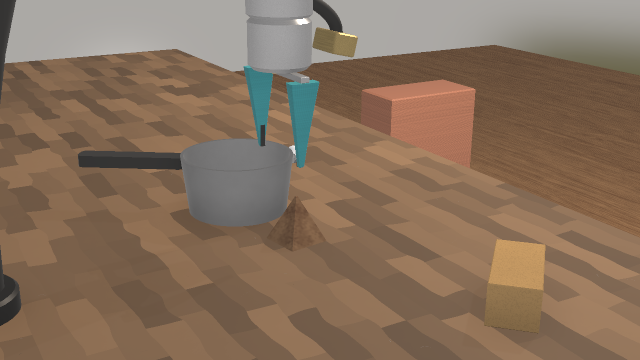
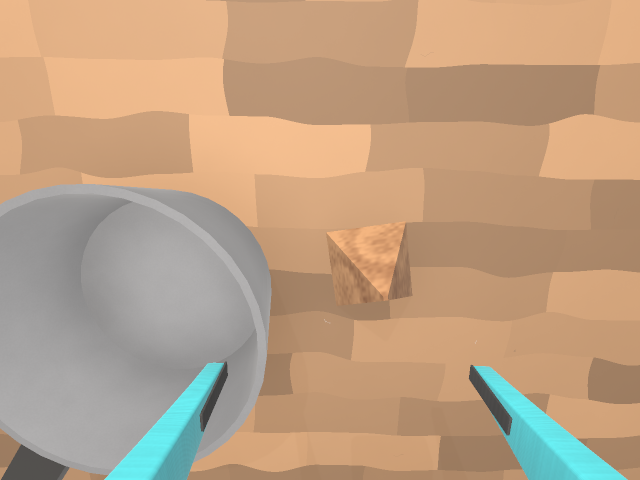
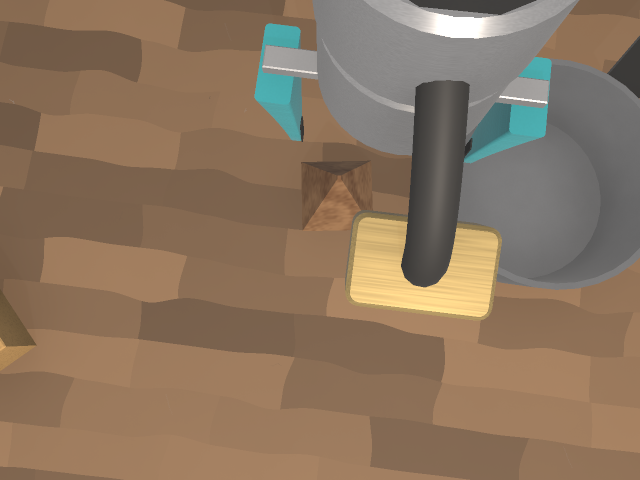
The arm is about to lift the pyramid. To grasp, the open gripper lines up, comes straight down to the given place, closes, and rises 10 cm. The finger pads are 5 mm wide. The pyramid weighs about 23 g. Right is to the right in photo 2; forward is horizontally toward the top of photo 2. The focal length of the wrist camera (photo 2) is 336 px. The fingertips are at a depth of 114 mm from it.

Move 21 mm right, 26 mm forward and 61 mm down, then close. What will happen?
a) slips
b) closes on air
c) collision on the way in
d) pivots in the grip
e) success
b

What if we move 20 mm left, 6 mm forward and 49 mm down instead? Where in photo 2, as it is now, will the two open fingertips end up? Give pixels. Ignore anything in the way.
(213, 295) and (385, 297)

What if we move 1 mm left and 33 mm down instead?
(245, 321) and (434, 324)

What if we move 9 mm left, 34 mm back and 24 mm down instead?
(225, 404) and (415, 406)

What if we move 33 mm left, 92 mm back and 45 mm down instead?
(199, 469) and (353, 471)

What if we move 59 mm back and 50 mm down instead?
(260, 409) and (416, 411)

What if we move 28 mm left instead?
(144, 368) and (385, 371)
